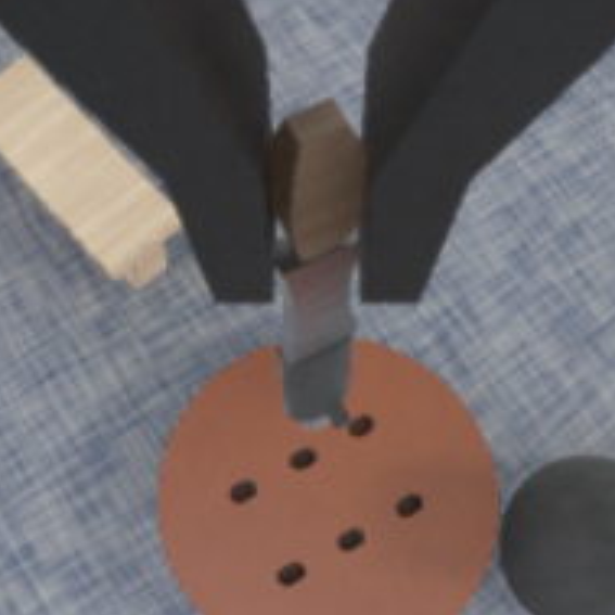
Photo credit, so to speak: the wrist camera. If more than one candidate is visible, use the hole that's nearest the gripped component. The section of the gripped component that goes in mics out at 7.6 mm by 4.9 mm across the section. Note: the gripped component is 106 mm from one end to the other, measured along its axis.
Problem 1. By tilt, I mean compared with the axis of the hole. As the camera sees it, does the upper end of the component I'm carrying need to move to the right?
Yes
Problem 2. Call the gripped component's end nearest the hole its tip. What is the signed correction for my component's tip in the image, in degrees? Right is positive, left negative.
-6.3°
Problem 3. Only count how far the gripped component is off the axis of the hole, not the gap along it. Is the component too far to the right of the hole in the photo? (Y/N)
N
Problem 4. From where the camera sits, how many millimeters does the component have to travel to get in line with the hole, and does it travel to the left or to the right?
2.2 mm, to the right
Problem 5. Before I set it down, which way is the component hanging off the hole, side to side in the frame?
Left
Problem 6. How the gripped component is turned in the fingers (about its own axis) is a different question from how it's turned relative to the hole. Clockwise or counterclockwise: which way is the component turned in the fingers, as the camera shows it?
counterclockwise
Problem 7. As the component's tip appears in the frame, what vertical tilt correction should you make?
Tip tilted up
